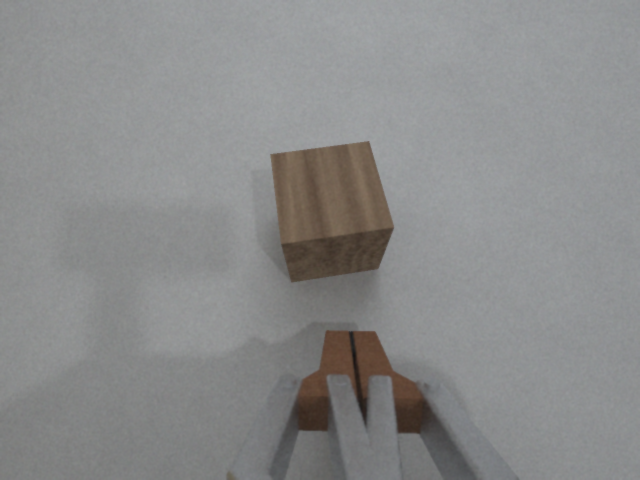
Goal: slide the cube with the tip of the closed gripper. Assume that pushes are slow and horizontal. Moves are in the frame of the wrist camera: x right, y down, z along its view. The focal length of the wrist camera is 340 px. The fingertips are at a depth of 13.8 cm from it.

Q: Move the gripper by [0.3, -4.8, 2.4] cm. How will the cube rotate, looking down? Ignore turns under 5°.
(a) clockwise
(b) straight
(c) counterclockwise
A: c
